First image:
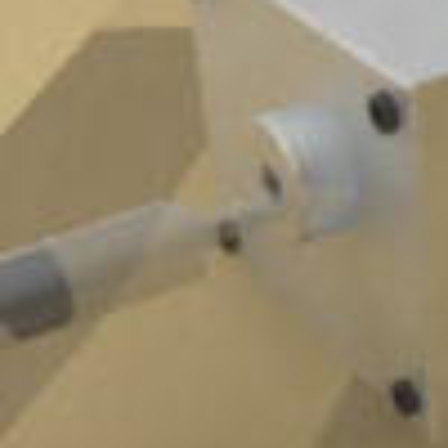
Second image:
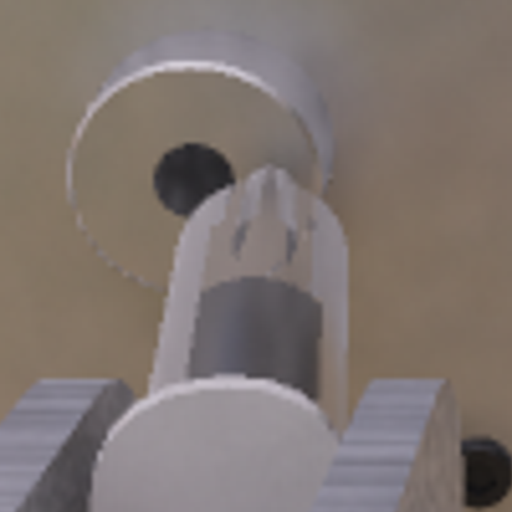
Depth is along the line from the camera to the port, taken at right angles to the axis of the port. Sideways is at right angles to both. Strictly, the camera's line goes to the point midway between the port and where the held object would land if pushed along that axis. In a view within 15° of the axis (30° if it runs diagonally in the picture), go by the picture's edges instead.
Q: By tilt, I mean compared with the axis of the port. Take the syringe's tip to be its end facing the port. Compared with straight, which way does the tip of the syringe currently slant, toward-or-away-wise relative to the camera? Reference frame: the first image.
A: Away from the camera
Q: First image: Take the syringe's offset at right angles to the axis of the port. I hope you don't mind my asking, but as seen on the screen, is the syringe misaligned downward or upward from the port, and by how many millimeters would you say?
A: Downward, 3.1 mm
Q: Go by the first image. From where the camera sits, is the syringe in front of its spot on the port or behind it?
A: in front
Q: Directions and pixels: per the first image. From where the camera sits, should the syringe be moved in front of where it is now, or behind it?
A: behind
